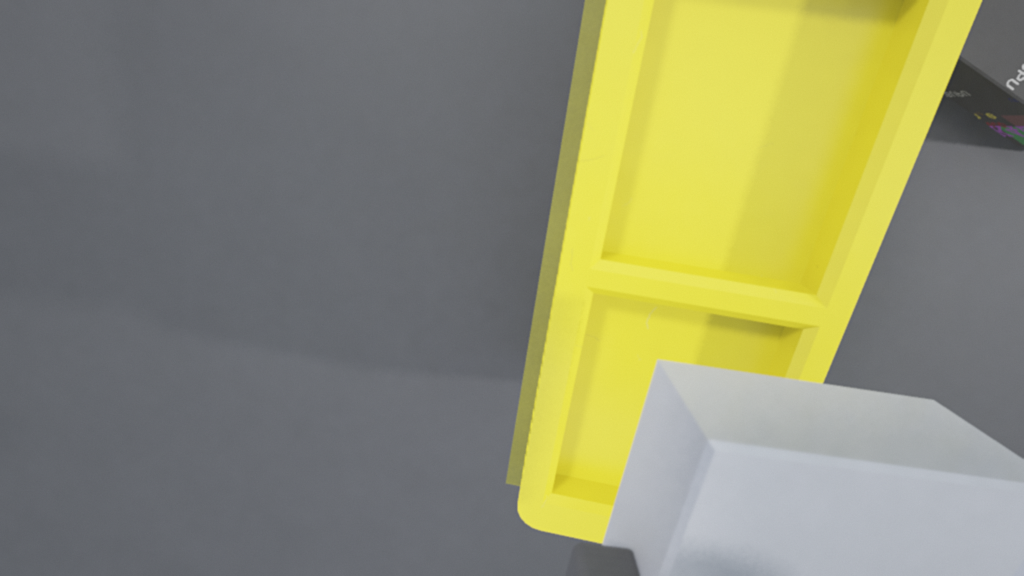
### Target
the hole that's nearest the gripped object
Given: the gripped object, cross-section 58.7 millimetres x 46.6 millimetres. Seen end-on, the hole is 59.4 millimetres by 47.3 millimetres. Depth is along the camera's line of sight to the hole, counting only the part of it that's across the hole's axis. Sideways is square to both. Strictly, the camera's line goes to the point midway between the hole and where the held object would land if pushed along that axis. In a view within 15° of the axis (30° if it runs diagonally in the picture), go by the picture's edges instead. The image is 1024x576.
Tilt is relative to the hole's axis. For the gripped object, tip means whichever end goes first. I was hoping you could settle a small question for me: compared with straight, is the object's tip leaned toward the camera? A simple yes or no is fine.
Yes
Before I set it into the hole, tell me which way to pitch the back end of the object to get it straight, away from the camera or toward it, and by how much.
Toward the camera by 3°
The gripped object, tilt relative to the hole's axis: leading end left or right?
left
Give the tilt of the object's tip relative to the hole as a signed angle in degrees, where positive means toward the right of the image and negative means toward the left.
-7°
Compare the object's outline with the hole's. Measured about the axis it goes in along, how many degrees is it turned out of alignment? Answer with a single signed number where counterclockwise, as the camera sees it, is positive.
-2 degrees
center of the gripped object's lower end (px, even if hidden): [737, 517]
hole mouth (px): [666, 424]
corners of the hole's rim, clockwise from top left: [593, 296], [807, 332], [729, 535], [551, 498]
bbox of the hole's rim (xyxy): [551, 296, 807, 535]
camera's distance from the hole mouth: 12.8 cm
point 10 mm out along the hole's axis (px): [673, 450]
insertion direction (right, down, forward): [0.13, -0.33, 0.93]
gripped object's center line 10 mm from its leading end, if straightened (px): [756, 565]
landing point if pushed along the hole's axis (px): [698, 418]
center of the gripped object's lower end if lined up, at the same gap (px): [694, 522]
